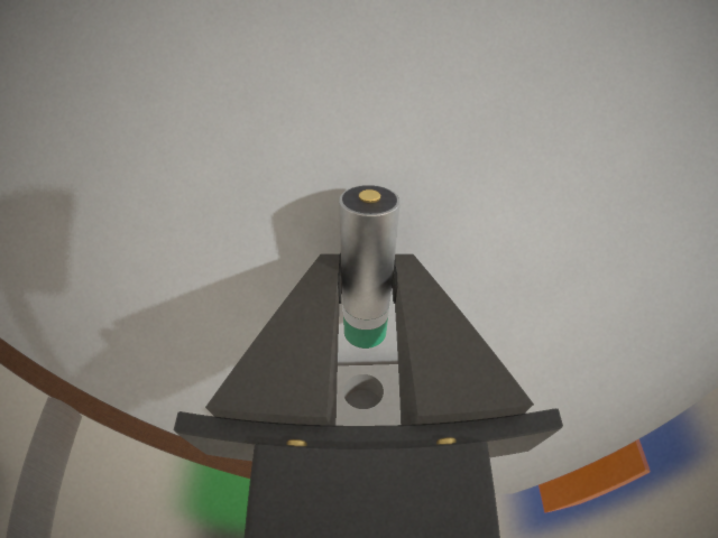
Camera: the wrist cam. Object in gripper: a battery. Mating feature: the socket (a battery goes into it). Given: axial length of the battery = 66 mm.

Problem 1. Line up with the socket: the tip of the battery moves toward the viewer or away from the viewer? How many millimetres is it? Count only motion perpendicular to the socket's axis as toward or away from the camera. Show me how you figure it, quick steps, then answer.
Tip at (365, 331), socket at (363, 391)
Gap along the axis ≈ 43.5 mm
Pushed straight in, it lands at (364, 381)
Its miss has a component of 10.1 px away from the viewer
Scale that way ≈ 1.64 px/mm
Offset = 10.1 / 1.64 = 6.2 mm
Final answer: 6.2 mm toward

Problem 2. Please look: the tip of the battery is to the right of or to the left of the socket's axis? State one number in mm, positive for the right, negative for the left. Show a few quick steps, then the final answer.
Tip at (365, 331), socket at (363, 391)
Gap along the axis ≈ 43.5 mm
Pushed straight in, it lands at (364, 381)
Its miss has a component of 0.5 px to the right
Scale that way ≈ 1.91 px/mm
Offset = 0.5 / 1.91 = 0.3 mm
Final answer: 0.3
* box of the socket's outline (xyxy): [343, 374, 383, 409]
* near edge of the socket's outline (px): (362, 409)
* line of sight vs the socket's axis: 28°
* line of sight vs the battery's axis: 37°
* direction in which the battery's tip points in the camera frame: [-0.01, 0.74, 0.68]
